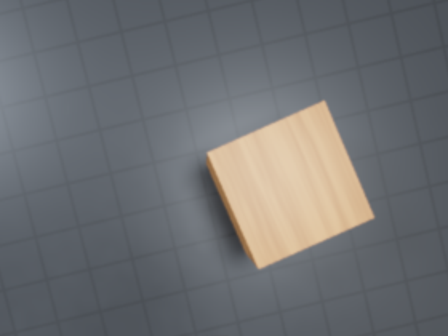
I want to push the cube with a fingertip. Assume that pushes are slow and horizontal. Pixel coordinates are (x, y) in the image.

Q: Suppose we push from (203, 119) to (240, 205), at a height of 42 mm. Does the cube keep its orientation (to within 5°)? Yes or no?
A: No
